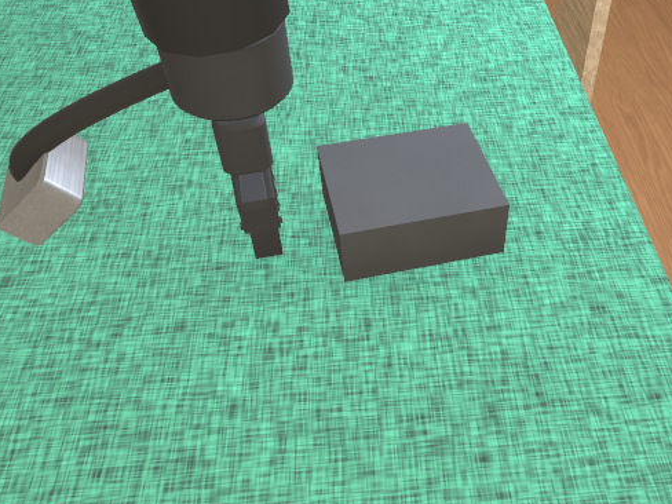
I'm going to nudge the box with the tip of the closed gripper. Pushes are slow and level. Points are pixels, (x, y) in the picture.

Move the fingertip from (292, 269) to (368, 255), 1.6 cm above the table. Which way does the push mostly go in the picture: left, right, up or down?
right

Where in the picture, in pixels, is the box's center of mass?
(409, 198)

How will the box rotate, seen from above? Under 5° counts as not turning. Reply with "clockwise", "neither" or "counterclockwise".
counterclockwise
